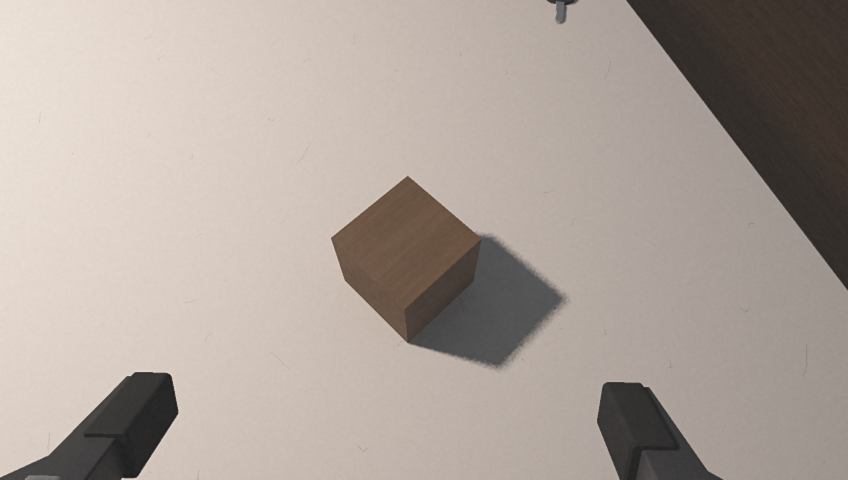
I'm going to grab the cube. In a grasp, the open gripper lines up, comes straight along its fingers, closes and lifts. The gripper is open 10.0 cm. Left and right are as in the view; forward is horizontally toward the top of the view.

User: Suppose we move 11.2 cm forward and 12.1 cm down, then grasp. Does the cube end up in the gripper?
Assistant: Yes.

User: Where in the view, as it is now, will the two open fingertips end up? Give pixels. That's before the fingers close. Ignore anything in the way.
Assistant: (313, 228) and (503, 231)

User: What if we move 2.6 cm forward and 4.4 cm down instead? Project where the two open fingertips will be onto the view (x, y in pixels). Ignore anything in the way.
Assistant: (246, 344) and (550, 350)

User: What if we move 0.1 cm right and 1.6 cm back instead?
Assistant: (164, 465) and (612, 475)

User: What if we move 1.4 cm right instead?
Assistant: (235, 393) and (658, 402)
